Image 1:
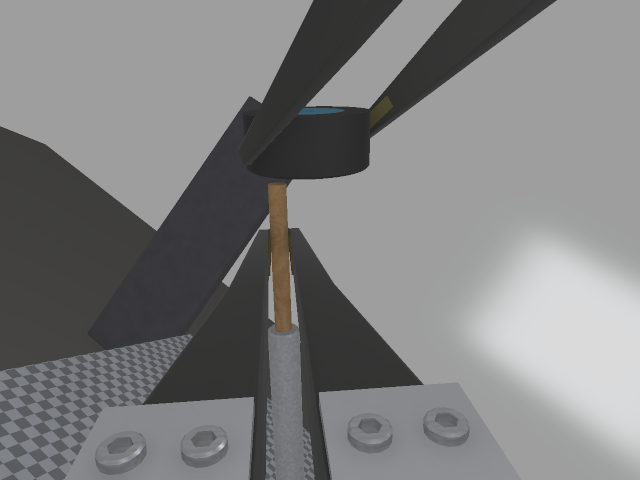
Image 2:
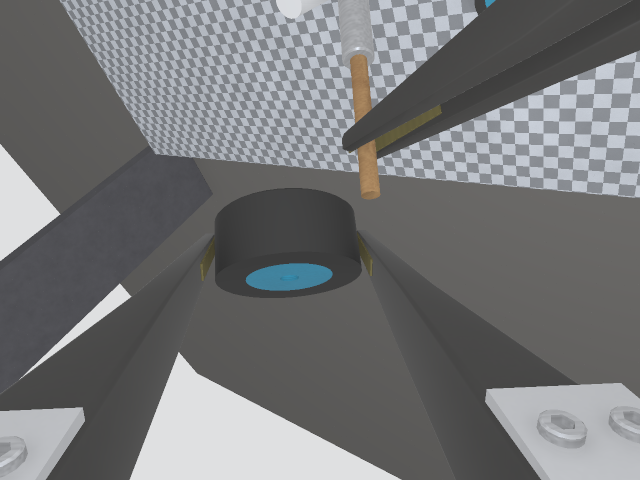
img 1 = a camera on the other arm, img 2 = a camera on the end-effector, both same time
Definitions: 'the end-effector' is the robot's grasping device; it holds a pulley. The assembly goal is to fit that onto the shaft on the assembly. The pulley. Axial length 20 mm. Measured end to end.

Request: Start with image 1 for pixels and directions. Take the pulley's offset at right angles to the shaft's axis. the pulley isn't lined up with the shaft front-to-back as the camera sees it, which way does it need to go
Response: forward, toward the camera
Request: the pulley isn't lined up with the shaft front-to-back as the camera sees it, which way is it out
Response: back, away from the camera
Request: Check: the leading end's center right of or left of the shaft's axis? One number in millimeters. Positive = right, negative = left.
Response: +10.8
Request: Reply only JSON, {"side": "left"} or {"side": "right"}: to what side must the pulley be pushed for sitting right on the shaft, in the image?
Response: {"side": "left"}
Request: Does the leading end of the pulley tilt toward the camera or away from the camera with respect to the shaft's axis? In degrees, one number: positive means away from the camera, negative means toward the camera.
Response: +4
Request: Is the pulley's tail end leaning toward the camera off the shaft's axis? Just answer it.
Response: Yes
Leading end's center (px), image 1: (308, 166)
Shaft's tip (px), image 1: (277, 183)
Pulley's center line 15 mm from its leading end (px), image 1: (306, 125)
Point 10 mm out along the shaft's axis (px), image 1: (275, 151)
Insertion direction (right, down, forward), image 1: [0.02, 0.96, 0.29]
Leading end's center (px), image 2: (285, 220)
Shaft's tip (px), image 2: (370, 195)
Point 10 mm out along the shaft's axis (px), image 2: (373, 226)
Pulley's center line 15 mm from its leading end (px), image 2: (288, 263)
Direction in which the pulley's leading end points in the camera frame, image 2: [-0.09, -0.92, 0.37]
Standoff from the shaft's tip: 1.6 mm
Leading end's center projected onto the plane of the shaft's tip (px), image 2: (285, 216)
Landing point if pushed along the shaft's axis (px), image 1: (308, 170)
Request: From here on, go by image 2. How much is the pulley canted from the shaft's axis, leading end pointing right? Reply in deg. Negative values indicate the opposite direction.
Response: -3
